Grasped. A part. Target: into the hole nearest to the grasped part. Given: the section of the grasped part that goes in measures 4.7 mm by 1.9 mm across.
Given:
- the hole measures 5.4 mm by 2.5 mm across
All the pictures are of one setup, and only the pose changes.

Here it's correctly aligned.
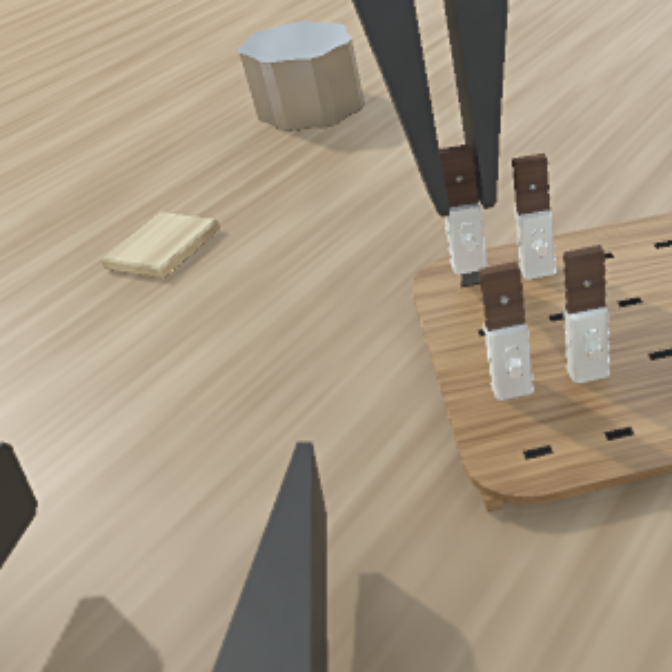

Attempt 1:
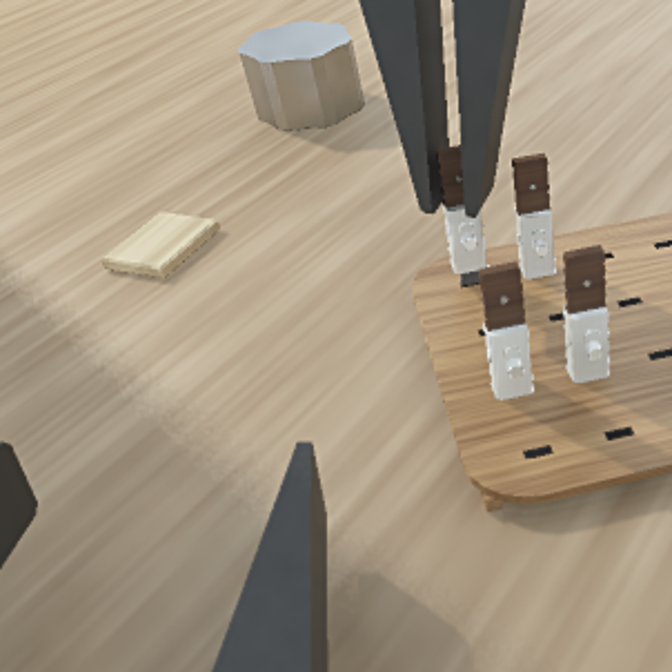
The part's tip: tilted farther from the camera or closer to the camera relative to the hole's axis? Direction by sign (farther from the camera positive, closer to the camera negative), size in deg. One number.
0
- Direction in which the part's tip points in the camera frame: [0.06, 0.72, 0.69]
